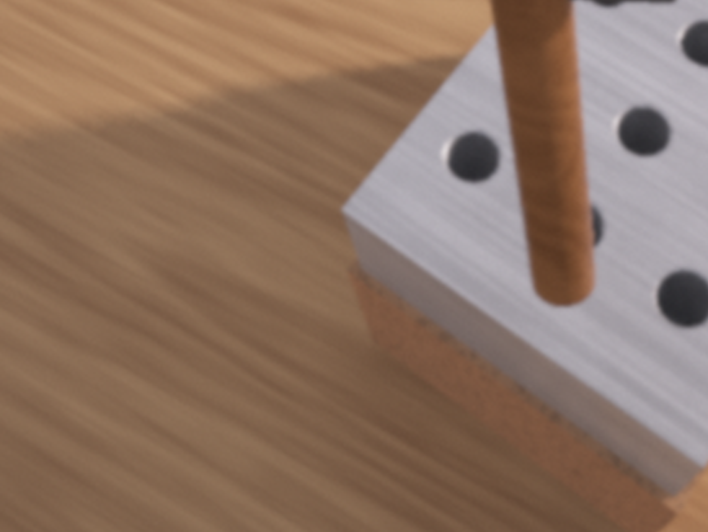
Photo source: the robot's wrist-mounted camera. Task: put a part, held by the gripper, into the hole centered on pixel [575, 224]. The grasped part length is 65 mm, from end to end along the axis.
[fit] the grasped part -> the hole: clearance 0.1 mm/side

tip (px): (563, 279)
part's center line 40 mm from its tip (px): (538, 59)
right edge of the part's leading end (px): (595, 282)
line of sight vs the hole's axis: 19.9°
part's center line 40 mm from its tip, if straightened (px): (583, 155)
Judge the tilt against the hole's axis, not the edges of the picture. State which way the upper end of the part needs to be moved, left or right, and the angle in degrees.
Right, 8.8 degrees
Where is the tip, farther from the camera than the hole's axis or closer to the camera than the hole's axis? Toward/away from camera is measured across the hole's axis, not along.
closer
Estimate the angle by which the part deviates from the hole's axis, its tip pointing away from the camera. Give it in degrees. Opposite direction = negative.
-15.3
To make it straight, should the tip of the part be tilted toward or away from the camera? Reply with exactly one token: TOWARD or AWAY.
AWAY
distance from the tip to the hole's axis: 15.7 mm
